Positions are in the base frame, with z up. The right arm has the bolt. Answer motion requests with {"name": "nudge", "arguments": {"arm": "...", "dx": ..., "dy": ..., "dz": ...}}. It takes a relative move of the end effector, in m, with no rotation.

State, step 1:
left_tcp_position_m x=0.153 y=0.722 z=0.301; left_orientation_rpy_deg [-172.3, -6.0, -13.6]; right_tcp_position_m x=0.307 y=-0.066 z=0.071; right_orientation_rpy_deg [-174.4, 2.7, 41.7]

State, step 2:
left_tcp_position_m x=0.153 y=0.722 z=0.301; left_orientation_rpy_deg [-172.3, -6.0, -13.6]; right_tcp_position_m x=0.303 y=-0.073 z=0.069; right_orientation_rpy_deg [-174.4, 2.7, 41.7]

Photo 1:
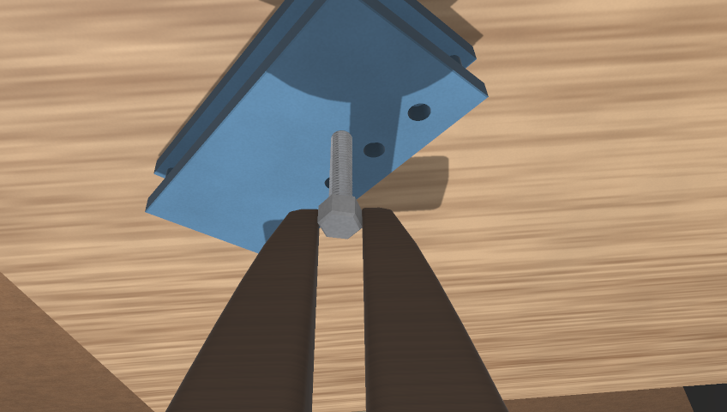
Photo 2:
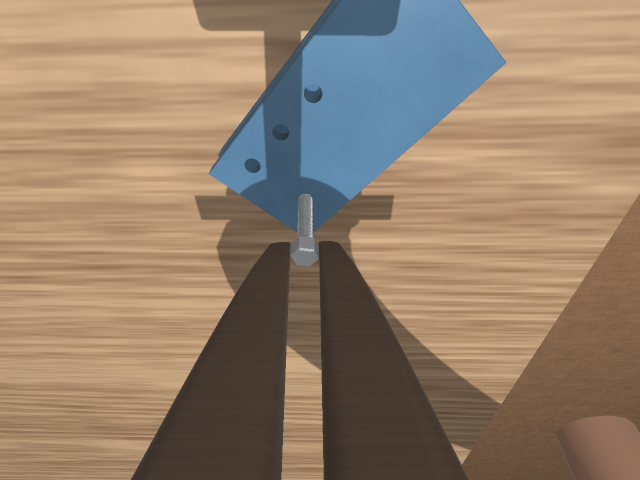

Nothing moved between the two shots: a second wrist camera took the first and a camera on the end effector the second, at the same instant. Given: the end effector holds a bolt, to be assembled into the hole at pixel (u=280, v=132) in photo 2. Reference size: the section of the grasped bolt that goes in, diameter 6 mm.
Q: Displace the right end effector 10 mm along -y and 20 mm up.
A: {"name": "nudge", "arguments": {"arm": "right", "dx": 0.000, "dy": -0.010, "dz": 0.020}}
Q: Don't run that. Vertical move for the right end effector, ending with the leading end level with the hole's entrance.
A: {"name": "nudge", "arguments": {"arm": "right", "dx": 0.000, "dy": 0.000, "dz": -0.016}}
